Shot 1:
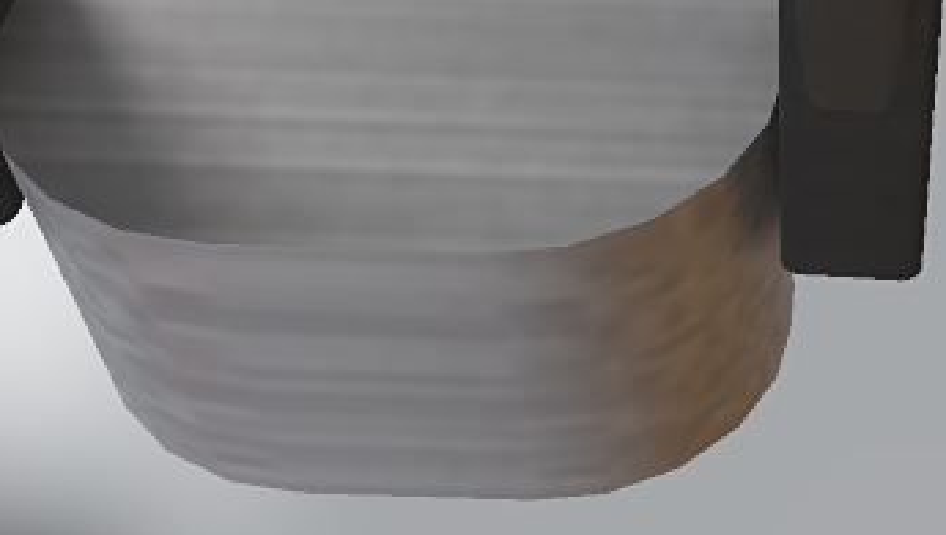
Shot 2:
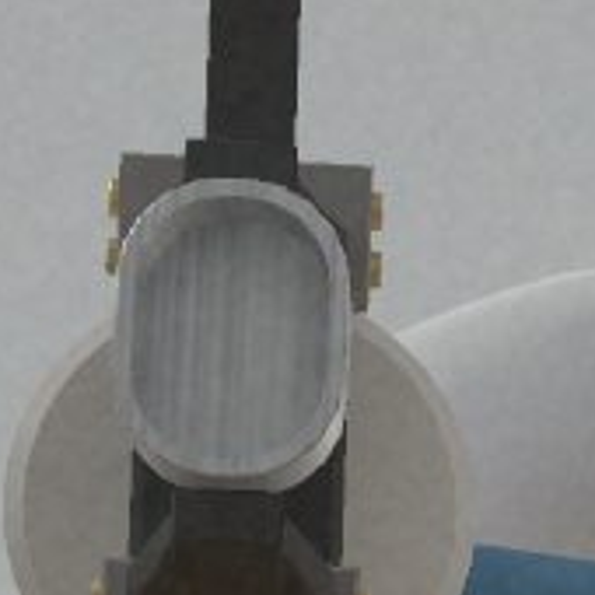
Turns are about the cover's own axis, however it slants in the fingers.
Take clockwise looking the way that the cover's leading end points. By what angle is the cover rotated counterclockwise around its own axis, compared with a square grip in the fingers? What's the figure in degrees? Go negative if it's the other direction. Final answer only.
1

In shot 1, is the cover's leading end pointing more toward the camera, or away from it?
Away
